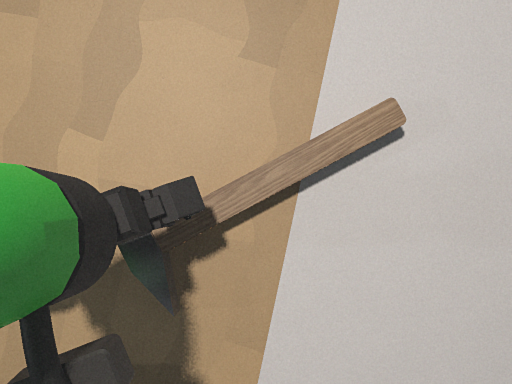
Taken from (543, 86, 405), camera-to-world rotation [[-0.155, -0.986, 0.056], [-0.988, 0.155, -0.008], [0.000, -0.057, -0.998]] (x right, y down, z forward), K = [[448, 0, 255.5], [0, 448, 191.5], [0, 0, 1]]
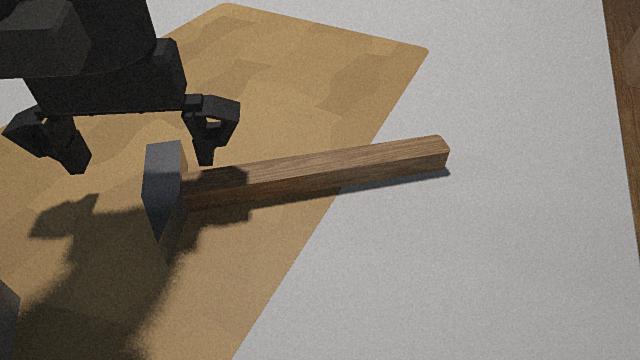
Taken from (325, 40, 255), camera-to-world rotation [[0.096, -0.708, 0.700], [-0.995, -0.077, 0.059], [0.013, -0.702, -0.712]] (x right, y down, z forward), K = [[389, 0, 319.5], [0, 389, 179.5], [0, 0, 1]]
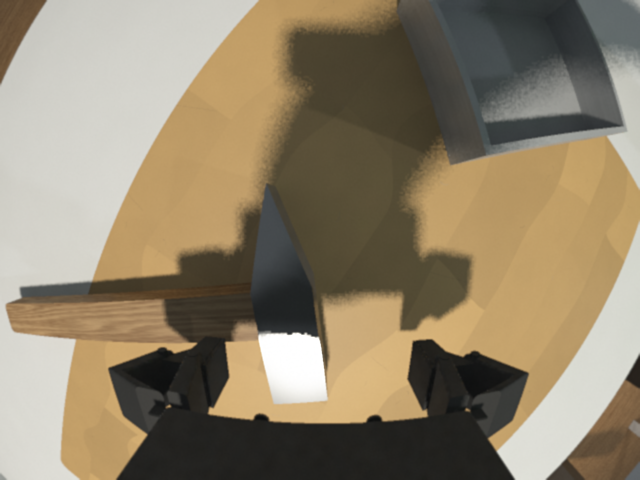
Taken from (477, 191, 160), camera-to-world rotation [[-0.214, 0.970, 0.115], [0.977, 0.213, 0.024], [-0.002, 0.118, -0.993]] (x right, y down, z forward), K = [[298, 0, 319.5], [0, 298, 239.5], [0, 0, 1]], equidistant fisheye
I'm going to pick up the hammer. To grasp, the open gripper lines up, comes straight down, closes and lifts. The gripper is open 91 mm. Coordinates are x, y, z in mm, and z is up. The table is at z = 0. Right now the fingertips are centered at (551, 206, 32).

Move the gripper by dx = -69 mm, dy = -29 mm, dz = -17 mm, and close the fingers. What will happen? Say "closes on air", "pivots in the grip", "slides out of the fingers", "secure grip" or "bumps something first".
pivots in the grip
